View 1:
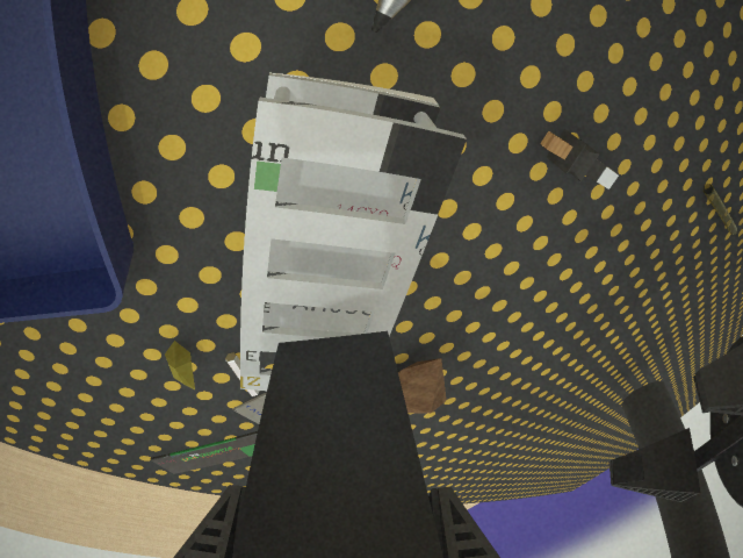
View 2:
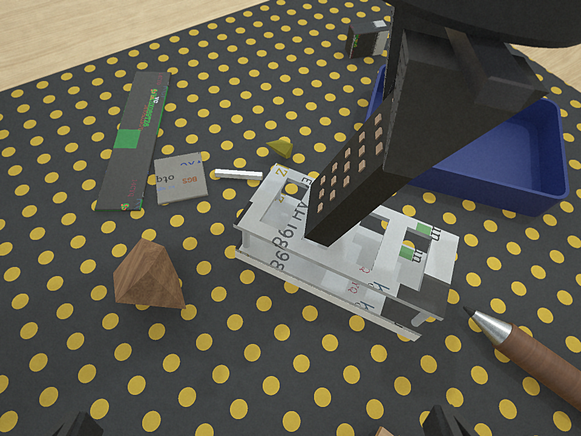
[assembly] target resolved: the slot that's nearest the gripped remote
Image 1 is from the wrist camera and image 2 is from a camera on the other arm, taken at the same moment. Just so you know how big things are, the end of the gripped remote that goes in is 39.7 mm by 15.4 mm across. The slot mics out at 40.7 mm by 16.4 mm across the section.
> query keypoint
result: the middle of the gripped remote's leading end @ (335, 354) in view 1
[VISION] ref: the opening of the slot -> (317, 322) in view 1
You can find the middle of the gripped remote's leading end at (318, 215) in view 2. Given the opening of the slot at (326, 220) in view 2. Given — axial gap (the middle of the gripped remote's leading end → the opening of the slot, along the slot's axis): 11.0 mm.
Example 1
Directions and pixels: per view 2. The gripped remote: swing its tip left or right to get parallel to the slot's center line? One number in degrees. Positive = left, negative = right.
-21
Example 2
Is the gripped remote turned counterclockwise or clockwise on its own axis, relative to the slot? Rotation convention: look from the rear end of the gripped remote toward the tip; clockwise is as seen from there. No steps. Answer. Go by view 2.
Counterclockwise
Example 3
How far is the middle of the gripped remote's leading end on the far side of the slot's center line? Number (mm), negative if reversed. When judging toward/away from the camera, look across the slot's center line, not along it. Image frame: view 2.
-6.3
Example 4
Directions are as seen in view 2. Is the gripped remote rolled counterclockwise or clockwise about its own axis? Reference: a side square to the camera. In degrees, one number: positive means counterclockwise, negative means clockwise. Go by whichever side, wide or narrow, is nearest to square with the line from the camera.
+30
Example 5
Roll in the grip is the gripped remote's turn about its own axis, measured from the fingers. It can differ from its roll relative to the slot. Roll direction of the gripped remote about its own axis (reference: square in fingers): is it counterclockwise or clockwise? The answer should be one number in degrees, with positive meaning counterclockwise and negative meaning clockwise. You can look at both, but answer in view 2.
+5
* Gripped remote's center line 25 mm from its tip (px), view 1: (335, 394)
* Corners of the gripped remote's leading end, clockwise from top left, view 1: (281, 343), (385, 332), (387, 363), (288, 374)
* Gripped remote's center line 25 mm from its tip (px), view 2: (342, 191)
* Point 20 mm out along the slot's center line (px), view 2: (332, 200)
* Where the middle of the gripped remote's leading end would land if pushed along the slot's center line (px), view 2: (315, 225)
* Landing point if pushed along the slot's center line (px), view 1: (333, 331)
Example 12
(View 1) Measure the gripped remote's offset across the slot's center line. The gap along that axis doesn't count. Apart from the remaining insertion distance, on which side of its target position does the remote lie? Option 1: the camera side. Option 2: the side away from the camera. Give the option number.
2
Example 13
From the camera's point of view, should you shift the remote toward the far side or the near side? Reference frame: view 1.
The near side
